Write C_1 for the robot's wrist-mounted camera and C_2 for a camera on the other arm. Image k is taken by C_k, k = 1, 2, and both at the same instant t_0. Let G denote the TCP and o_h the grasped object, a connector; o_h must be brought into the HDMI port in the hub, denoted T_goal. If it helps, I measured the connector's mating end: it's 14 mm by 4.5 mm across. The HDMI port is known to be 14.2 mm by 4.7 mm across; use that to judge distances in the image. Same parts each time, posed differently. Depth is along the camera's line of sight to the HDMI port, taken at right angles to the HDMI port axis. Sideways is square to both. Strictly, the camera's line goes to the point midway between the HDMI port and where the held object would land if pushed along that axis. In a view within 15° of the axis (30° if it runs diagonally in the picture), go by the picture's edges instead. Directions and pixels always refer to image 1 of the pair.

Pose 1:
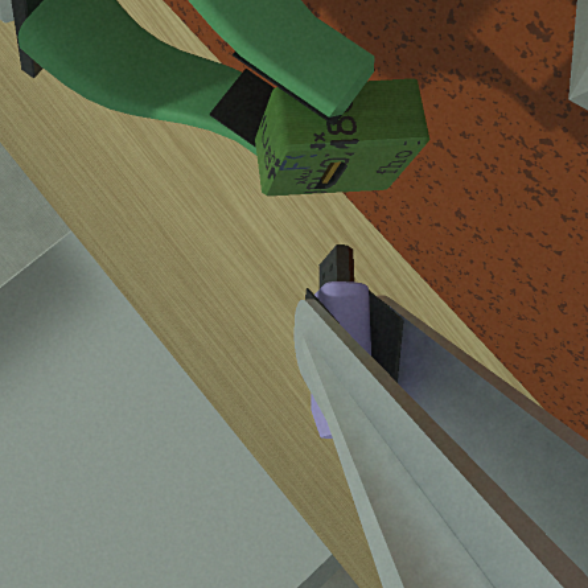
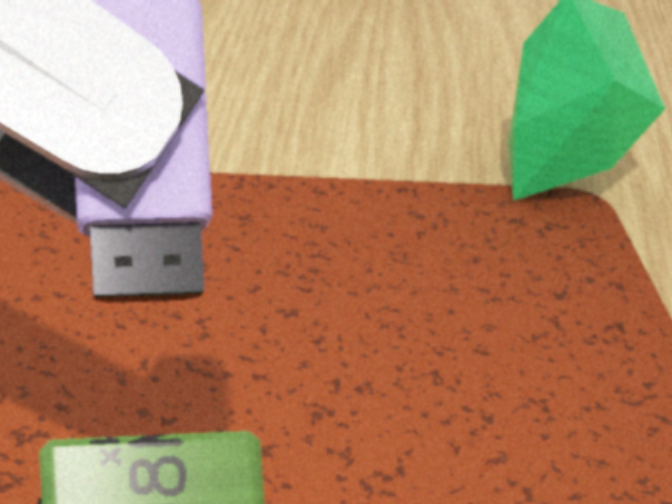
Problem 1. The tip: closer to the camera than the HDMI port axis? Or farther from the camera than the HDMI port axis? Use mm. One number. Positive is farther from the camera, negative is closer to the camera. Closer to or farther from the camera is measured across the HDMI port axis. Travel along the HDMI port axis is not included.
-0.7
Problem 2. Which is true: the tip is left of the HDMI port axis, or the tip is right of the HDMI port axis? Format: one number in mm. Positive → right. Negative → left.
-1.6
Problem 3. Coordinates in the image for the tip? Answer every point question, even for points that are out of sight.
(336, 255)
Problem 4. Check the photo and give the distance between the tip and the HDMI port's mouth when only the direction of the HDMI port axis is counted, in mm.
20.2 mm

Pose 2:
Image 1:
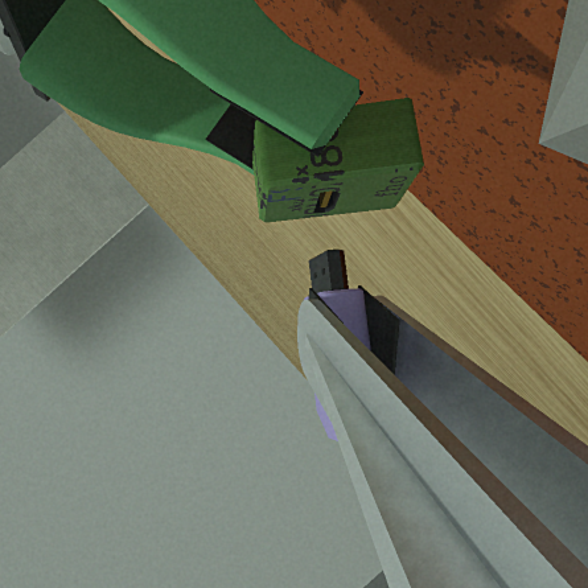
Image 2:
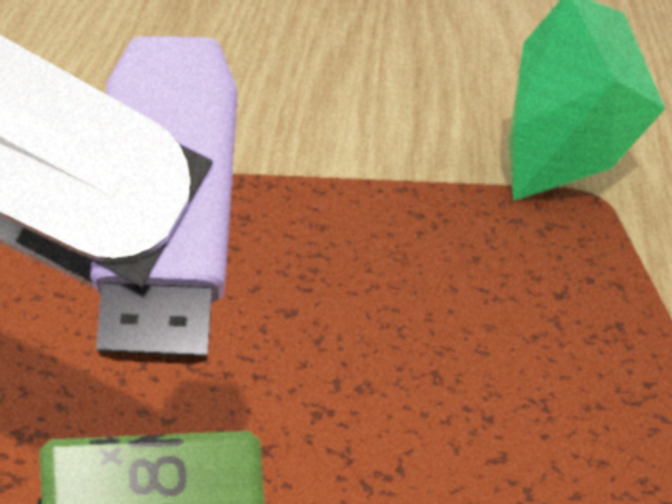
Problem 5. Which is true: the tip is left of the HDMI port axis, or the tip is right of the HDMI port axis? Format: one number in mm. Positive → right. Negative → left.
-1.6
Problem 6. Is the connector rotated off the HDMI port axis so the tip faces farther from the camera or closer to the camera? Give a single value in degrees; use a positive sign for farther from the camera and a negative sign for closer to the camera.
-8
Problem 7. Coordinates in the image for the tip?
(326, 254)
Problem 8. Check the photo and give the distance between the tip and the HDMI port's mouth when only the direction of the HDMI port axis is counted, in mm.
12.4 mm

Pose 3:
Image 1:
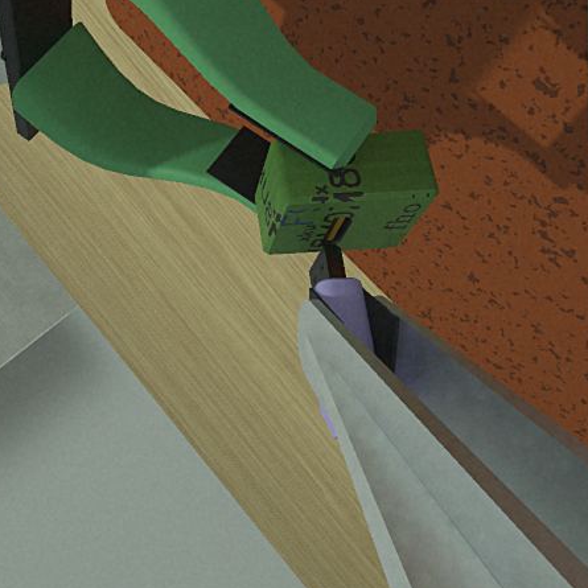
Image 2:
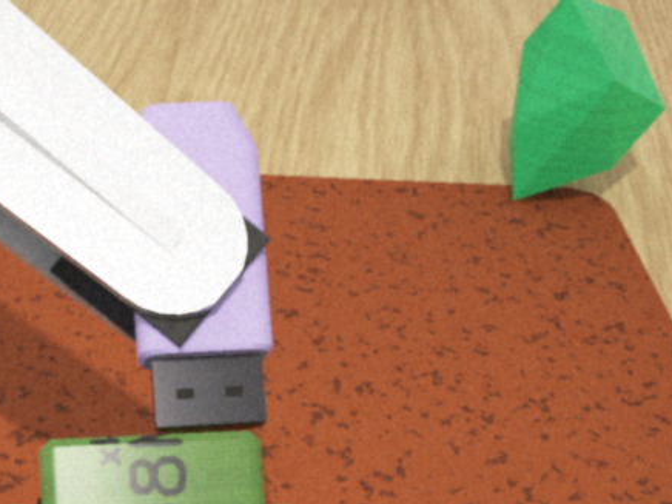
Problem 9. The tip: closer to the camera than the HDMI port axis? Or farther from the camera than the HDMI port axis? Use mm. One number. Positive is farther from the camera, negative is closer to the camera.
6.0
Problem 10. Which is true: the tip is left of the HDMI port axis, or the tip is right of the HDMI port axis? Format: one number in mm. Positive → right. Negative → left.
-3.5
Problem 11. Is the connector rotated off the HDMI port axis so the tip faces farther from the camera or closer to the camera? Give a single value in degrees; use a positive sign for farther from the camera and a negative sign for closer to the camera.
1
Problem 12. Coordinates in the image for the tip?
(325, 257)
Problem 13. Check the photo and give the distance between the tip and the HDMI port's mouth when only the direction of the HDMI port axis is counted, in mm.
2.9 mm

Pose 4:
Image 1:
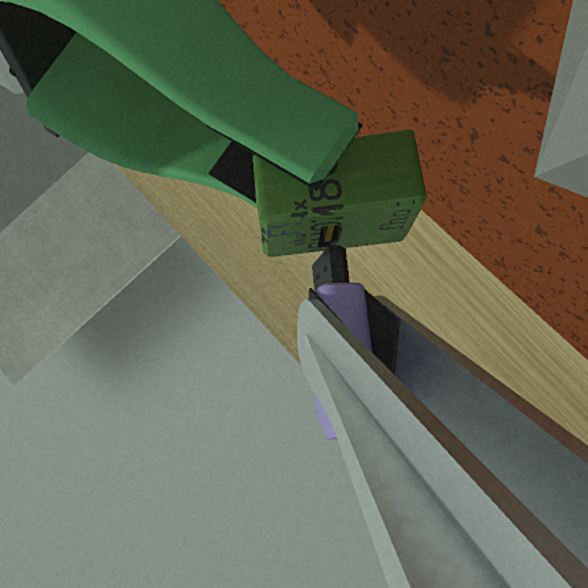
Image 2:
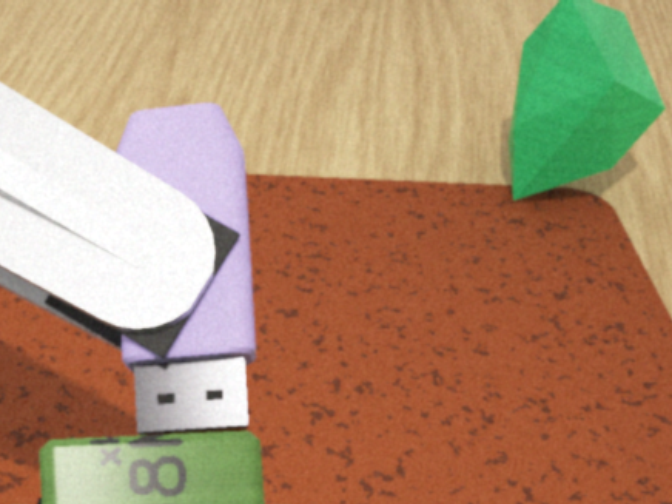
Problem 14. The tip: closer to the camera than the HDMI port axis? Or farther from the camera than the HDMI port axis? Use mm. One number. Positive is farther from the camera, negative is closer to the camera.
4.9
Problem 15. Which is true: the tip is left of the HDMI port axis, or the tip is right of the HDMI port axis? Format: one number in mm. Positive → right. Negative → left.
-0.7
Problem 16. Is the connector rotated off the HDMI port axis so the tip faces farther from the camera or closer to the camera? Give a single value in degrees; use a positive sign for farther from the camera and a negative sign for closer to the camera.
0
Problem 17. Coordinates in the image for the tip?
(329, 254)
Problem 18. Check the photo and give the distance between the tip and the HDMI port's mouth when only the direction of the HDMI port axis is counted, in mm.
2.8 mm
